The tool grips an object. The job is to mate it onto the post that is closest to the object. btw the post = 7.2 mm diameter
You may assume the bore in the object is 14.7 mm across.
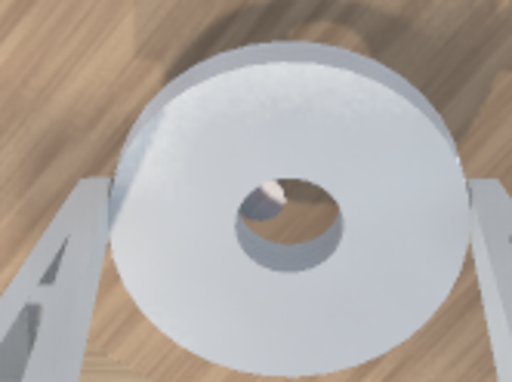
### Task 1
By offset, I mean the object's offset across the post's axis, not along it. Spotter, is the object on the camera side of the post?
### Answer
Yes
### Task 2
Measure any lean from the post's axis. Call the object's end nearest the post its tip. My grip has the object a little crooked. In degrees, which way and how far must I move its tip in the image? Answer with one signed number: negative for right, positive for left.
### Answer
-1.5°
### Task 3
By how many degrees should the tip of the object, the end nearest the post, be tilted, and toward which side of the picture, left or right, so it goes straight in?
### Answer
1.5° to the right
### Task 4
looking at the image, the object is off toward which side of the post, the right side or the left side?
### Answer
the right side
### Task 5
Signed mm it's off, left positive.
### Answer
-4.2 mm
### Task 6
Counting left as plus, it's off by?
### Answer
-4.2 mm
